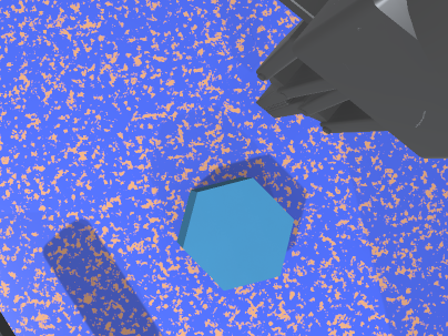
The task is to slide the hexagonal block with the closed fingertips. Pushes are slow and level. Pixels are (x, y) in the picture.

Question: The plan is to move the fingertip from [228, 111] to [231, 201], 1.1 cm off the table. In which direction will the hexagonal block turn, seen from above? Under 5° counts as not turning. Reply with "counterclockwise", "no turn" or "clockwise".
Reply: no turn
